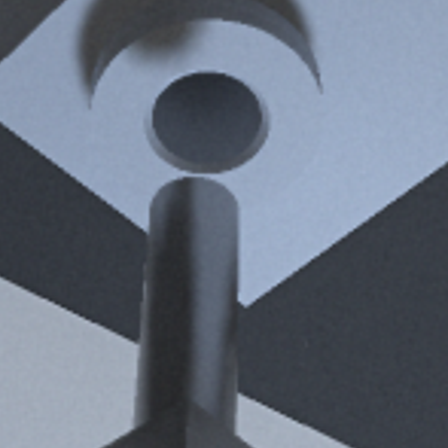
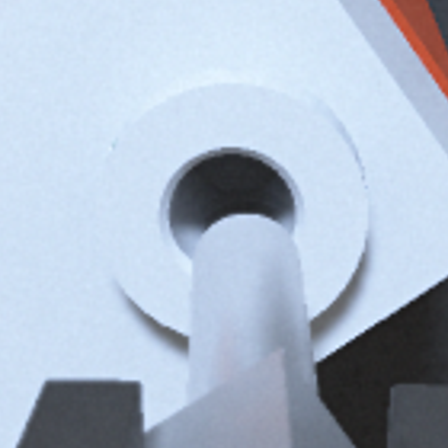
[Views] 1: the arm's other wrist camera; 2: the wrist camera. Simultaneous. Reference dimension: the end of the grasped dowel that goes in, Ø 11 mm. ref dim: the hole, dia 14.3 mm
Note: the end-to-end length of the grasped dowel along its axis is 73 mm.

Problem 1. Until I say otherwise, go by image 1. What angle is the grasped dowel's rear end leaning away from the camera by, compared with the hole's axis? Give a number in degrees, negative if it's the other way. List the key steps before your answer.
If it were straight, the grasped dowel would be seen about 39° from end-on
It's seen about 39° from end-on
Its rear end leans 39 - 39 = 0°
Final answer: 0
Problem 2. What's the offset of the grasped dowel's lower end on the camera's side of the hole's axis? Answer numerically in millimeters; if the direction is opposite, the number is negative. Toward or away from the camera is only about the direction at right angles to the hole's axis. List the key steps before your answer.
Image 1: tip at (194, 207), hole at (206, 123)
Image 2: tip at (246, 262), hole at (232, 219)
Let g be the gap along the axis, d the offset away from image 1's camera, and s the offset to the right in image 1
s ≈ -1.7 mm
In image 1 it looks 10.0 mm out along the axis: 0.58 g + 0.81 d + 0.01 s = 10.0
In image 2 it looks 4.2 mm out along the axis: 0.34 g - 0.94 d - 0.03 s = 4.2
Solving: g = 15.6 mm, d = 1.2 mm
Final answer: -1.2
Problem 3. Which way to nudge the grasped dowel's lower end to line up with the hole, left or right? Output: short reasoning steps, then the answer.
Tip at (194, 207), hole at (206, 123)
Gap along the axis ≈ 15.5 mm
Pushed straight in, it lands at (193, 132)
Its miss has a component of 13.4 px left
Scale that way ≈ 7.7 px/mm
Offset = 13.4 / 7.7 = 1.7 mm
Final answer: Right
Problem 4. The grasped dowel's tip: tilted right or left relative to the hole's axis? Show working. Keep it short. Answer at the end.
Tip at (194, 207)
30 mm back along its center line: (186, 385)
If it were straight, that would be at (197, 383)
The difference has a component of 10.8 px left
At about 9.24 px/mm, that's 10.8 / 9.24 = 1.2 mm
Its rear end leans asin(1.2 / 30) = 2° that way, so its tip points right
Final answer: Right
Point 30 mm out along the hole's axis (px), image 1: (210, 278)
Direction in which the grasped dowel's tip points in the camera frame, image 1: [0.03, -0.75, 0.67]
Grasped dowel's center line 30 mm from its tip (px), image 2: (253, 396)
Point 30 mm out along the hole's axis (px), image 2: (222, 331)
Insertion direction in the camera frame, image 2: [0.03, -0.50, 0.86]
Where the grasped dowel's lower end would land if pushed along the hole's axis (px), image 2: (248, 210)
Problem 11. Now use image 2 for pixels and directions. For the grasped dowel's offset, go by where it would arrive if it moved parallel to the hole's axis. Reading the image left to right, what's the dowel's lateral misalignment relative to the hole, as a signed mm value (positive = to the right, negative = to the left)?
+1.8 mm
